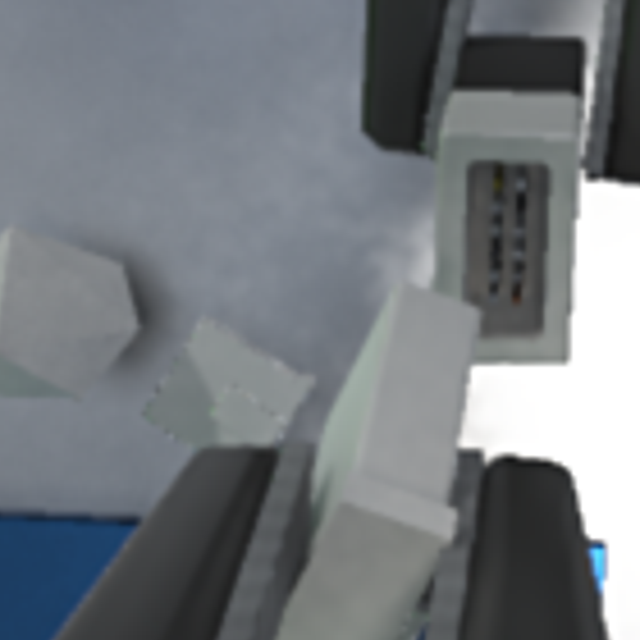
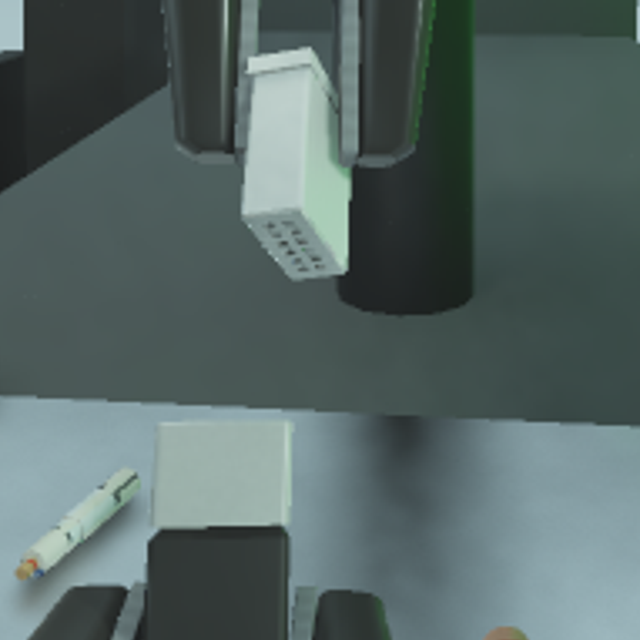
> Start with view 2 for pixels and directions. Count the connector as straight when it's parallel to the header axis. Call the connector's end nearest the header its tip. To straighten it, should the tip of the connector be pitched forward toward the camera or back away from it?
The tip should be pitched back away from the camera.
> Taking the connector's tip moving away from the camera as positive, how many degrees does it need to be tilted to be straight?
16°
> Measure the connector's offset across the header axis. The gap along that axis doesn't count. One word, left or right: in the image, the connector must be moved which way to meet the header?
left
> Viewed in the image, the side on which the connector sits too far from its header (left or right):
Right
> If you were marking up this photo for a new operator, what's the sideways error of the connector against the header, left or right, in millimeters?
Right, 6.1 mm
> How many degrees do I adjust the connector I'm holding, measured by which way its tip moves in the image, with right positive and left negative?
2°
